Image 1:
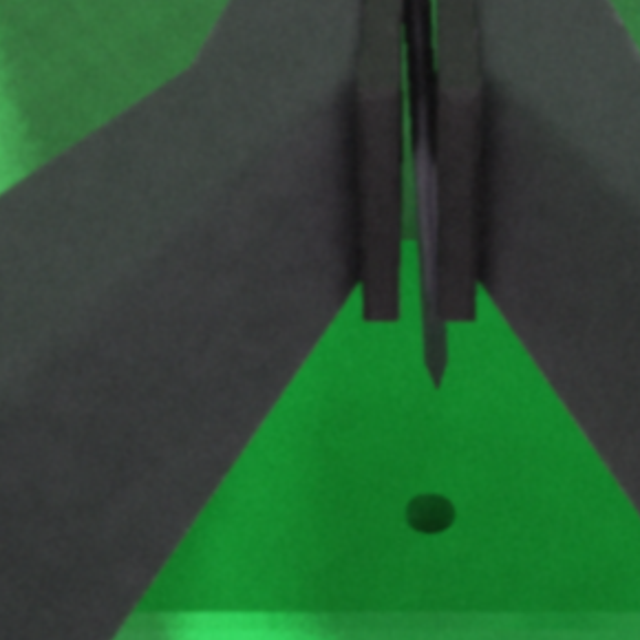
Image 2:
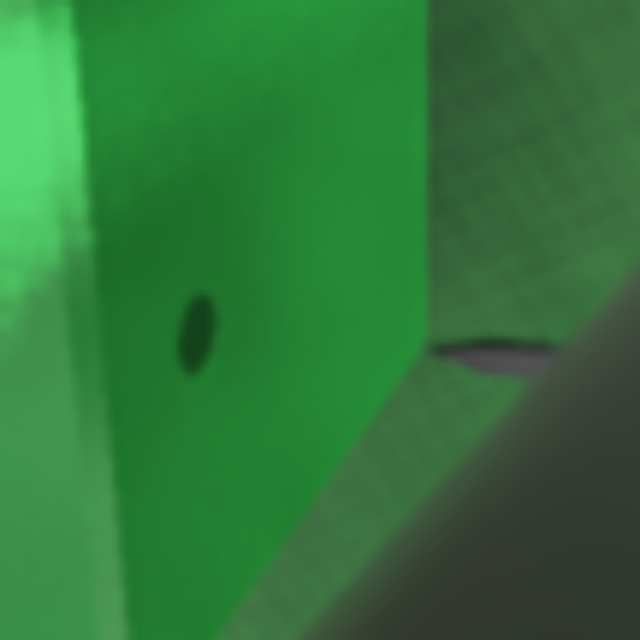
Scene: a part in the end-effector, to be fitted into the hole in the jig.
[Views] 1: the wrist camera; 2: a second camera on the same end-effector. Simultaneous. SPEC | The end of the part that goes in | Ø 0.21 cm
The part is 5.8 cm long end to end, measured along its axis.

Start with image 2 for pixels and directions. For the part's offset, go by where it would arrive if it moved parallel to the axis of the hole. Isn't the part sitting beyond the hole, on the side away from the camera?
Yes

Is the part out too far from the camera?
Yes

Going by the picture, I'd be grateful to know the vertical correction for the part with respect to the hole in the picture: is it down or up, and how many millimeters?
Down, 0.7 mm

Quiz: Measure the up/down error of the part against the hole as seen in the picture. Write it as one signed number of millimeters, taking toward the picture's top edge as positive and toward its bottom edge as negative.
+0.7 mm

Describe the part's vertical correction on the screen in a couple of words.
Move it down
